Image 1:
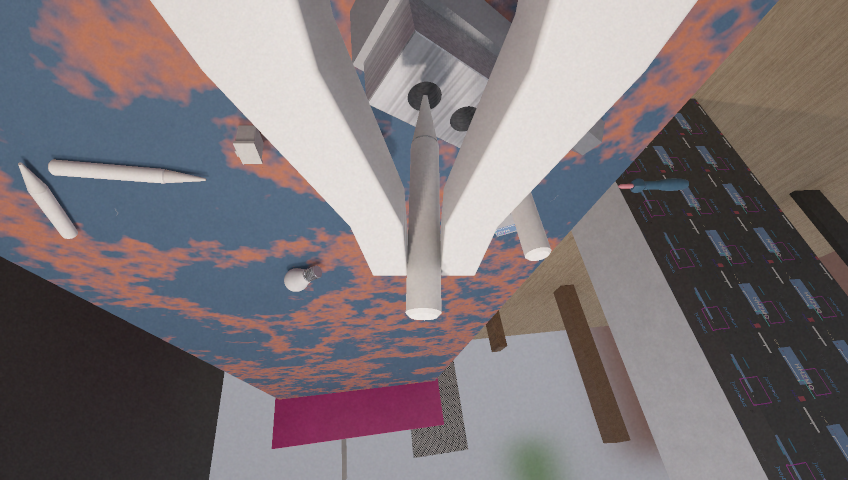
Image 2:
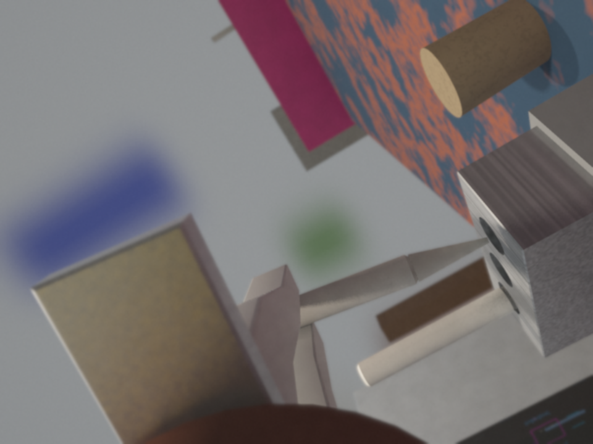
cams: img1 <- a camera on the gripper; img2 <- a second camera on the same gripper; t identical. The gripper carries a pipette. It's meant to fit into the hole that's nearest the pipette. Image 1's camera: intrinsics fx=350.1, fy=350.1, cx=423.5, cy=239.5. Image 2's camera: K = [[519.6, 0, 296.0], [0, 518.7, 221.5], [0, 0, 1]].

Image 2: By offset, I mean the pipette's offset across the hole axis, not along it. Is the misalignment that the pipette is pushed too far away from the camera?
No
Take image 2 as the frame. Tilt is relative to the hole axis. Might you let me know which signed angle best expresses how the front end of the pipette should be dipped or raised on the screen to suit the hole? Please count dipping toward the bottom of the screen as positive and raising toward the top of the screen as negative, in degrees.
-8°
